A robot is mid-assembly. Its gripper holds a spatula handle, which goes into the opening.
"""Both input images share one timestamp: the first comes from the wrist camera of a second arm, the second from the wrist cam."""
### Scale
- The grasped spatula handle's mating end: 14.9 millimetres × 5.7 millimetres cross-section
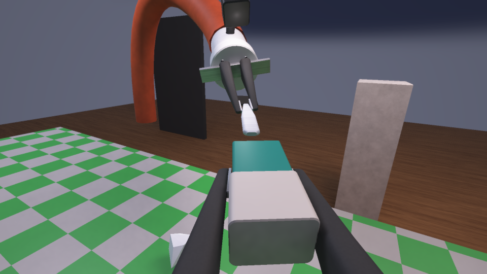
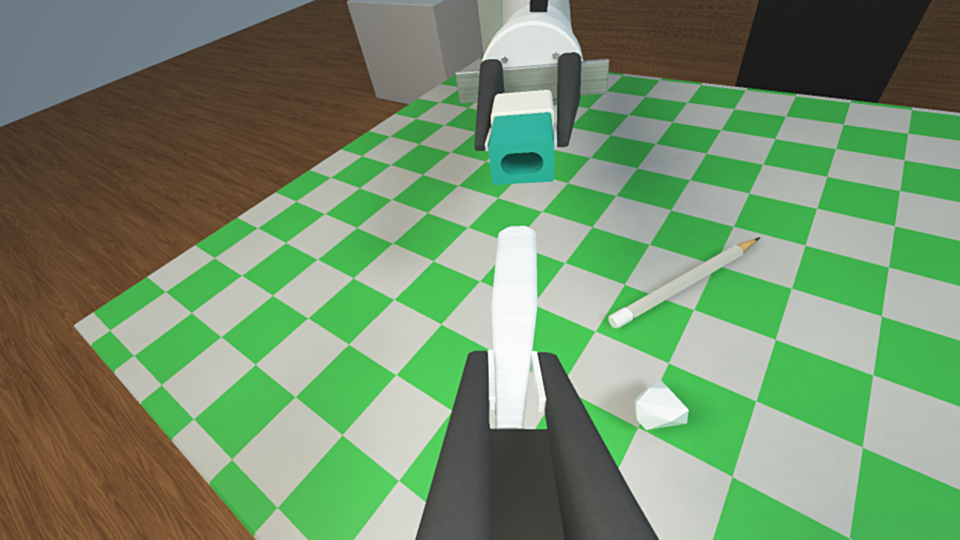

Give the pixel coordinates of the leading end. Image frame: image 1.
[251, 134]
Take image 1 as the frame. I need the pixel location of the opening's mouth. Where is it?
[255, 155]
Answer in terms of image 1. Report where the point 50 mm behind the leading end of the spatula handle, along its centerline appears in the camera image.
[247, 114]
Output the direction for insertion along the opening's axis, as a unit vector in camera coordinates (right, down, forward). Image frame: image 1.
[0.05, 0.42, -0.91]
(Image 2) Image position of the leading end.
[517, 229]
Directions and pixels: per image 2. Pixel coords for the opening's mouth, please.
[521, 163]
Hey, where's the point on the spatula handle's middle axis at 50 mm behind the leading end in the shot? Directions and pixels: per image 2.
[513, 320]
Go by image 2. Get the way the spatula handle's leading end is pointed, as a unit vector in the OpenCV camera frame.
[0.09, -0.64, 0.76]
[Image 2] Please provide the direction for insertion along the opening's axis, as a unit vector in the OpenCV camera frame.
[0.09, -0.64, 0.76]
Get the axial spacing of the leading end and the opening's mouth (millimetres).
47.0 mm
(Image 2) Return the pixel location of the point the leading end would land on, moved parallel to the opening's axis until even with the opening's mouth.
[519, 174]
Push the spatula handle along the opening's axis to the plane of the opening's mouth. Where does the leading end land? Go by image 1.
[257, 162]
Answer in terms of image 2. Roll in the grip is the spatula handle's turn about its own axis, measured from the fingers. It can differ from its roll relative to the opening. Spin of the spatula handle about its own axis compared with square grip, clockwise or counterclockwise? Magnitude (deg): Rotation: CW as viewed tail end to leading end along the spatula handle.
counterclockwise, 9°
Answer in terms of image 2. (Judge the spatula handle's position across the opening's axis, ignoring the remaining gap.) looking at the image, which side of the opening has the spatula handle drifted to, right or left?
left
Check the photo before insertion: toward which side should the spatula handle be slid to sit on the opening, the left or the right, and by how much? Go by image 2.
The right, 0.8 mm
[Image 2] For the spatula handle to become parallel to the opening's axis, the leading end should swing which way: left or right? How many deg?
0°
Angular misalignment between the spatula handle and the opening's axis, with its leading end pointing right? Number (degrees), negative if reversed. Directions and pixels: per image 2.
0
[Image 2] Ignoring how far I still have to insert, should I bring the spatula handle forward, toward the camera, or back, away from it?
I should bring it forward.
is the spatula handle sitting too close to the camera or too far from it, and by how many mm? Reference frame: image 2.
too far from the camera, 5.8 mm
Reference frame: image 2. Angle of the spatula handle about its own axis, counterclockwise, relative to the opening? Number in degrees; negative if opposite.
1
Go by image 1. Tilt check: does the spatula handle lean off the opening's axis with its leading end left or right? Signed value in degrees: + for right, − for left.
0
